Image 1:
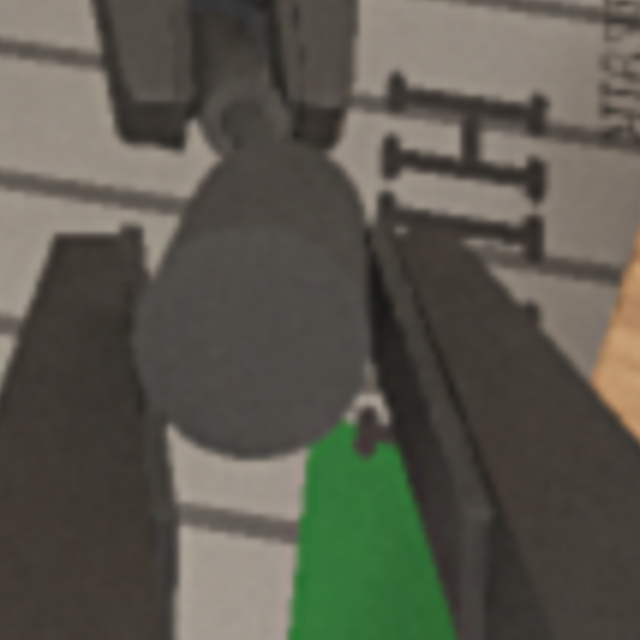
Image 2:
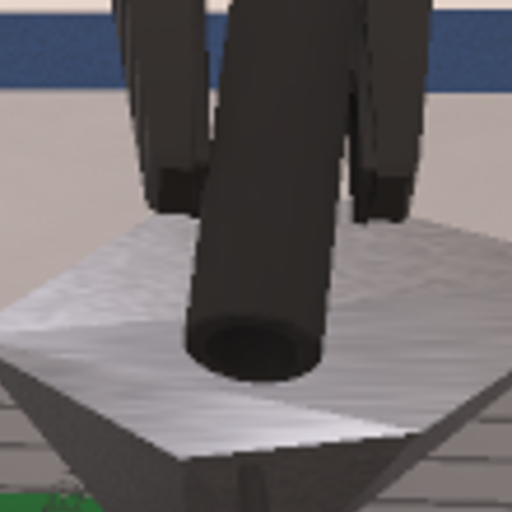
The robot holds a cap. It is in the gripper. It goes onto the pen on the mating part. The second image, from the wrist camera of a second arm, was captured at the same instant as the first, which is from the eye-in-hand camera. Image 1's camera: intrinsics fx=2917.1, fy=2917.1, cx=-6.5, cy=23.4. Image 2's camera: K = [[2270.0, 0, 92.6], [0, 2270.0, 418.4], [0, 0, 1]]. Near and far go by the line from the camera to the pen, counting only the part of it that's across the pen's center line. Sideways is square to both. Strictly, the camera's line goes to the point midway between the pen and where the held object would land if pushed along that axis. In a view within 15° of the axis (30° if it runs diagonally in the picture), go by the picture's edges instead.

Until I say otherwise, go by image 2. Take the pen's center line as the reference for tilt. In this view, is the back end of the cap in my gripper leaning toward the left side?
No
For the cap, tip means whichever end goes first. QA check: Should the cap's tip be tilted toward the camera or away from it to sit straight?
The tip should be tilted 10.2° toward the camera.
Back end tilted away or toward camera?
toward
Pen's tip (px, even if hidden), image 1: (269, 172)
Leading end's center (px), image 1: (277, 229)
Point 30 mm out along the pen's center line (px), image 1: (355, 349)
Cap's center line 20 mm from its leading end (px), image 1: (266, 277)
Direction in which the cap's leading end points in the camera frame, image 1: [0.12, -0.05, 0.99]
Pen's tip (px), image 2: (249, 470)
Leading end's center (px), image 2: (252, 351)
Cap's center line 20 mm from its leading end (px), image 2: (279, 130)
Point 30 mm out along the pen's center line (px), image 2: (215, 172)
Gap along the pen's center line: 11.1 mm
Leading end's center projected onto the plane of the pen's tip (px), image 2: (266, 469)
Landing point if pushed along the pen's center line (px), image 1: (249, 170)
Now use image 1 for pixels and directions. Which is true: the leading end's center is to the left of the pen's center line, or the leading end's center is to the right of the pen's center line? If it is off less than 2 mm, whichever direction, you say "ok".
ok
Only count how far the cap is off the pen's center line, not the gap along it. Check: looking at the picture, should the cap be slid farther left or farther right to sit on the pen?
Farther right
